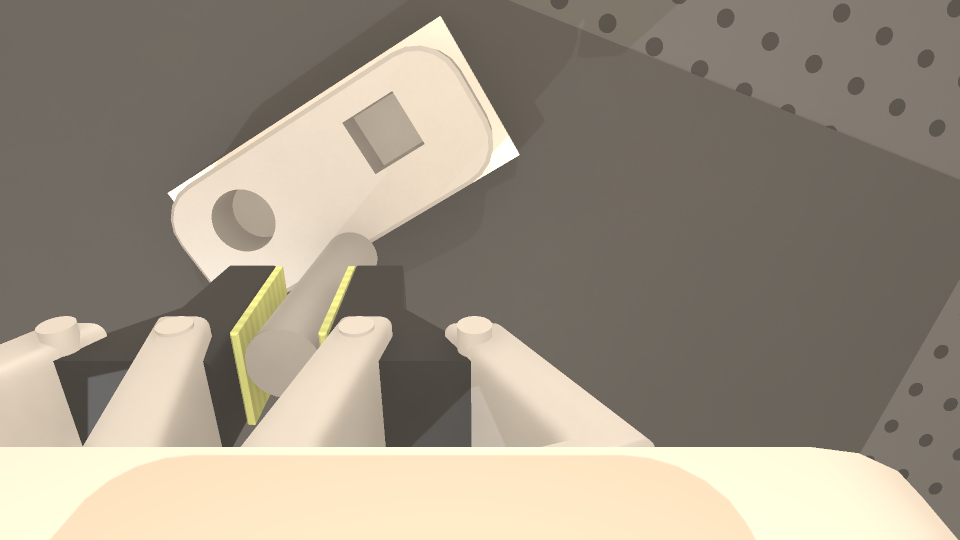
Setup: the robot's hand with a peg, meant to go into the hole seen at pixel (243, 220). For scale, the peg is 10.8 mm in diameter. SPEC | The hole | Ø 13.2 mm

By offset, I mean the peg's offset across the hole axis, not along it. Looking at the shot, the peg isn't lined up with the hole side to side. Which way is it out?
Right

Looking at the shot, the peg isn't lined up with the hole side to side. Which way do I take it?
Left

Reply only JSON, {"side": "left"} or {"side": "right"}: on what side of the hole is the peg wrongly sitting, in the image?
{"side": "right"}

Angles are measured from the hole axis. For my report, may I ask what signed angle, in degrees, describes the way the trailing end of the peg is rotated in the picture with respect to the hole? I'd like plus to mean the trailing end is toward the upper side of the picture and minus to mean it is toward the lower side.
-2°

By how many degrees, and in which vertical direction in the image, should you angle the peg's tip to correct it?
2° down

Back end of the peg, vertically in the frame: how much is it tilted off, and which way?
2°, down

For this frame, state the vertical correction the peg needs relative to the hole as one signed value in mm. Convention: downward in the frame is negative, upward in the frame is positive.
+7.4 mm
